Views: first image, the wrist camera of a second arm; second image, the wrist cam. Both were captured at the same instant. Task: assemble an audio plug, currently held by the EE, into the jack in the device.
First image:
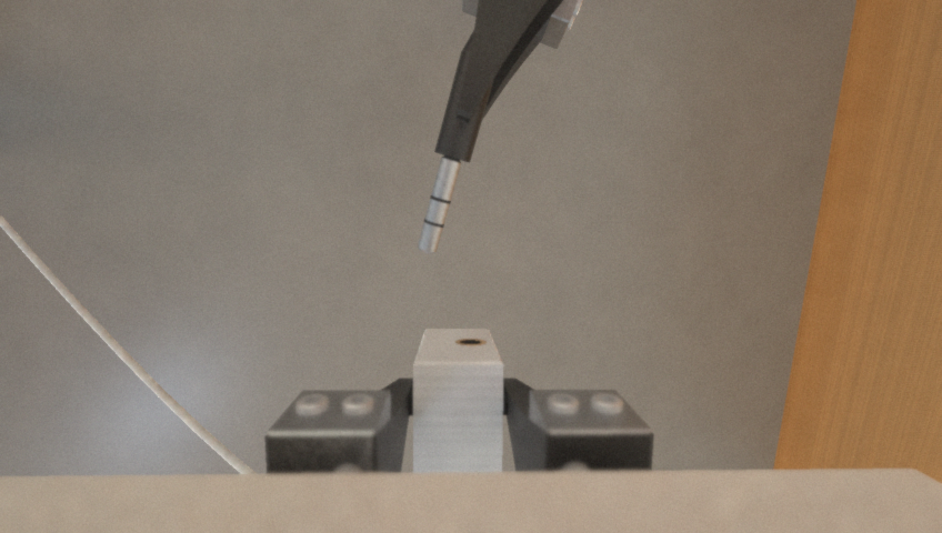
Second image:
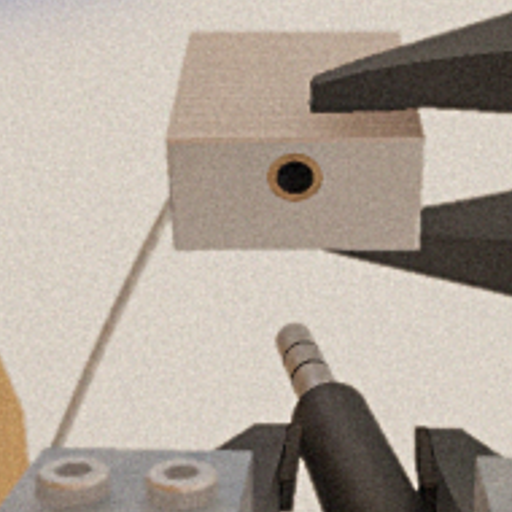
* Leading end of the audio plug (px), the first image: (426, 251)
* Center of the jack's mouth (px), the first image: (470, 342)
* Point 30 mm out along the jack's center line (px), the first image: (471, 247)
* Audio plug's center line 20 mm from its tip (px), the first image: (443, 189)
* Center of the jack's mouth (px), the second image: (295, 177)
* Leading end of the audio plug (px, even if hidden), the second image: (292, 338)
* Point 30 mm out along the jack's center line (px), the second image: (295, 270)
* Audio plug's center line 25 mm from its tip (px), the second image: (323, 403)
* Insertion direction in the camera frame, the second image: [-0.06, -0.50, 0.87]
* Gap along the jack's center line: 28.6 mm
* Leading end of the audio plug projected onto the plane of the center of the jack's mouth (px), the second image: (292, 244)
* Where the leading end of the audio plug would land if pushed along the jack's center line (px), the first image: (425, 341)
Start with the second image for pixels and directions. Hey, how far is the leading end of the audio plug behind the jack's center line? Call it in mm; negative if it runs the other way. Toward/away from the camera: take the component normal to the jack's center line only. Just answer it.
14.3
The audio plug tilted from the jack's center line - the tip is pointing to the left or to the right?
Left
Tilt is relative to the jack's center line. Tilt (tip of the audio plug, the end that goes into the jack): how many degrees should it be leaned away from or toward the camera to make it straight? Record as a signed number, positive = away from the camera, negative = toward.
-16°
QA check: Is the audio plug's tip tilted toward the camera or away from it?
The tip is tilted 16° away from the camera.
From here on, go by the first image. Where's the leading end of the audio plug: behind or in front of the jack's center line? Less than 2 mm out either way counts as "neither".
neither
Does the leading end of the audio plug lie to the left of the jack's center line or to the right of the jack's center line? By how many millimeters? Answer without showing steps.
Left, 14.3 mm
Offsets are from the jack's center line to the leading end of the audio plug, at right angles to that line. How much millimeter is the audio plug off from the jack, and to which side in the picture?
14.3 mm to the left
